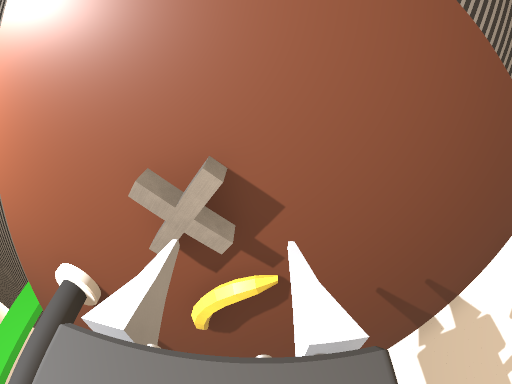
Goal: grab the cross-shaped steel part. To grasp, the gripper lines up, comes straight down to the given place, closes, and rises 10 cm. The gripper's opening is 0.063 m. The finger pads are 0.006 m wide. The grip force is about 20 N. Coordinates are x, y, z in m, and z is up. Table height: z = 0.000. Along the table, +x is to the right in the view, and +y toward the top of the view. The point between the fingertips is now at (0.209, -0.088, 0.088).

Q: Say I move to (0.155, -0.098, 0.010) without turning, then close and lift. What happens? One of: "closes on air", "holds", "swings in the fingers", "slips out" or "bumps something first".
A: bumps something first

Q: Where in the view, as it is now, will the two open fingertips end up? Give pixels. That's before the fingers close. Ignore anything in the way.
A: (151, 191) and (216, 191)

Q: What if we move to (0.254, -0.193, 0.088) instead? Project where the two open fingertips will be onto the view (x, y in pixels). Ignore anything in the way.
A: (256, 330) and (327, 327)

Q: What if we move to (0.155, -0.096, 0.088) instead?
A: (110, 245) and (197, 252)

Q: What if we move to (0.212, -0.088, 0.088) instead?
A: (184, 242) and (294, 244)

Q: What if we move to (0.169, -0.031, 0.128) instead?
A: (45, 187) and (182, 186)

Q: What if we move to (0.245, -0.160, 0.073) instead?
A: (245, 296) and (321, 294)

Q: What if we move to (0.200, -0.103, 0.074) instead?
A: (177, 243) and (271, 245)

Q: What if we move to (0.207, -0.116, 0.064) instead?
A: (192, 248) and (279, 250)
